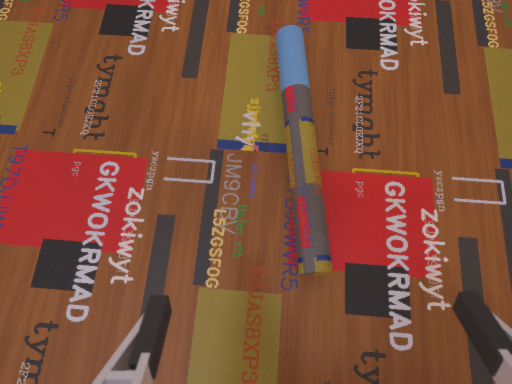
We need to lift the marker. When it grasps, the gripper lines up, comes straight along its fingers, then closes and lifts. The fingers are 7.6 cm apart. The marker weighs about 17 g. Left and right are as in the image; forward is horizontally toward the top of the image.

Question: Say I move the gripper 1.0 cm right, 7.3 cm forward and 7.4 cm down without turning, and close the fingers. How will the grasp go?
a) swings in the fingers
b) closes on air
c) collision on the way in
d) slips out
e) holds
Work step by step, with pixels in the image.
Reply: Open fingertips: [234, 162] and [378, 160]
Their height above the table: 0.8 cm
Way in: clear.
The fingers overlap it by 1.5 cm from their tips.
Width at the pads: 1.5 cm
Once gripped, the pads press on it about 5° from head-on.
Weight: about 17 g
Center of mass: [301, 140]
The pads can hold that.
Answer: e
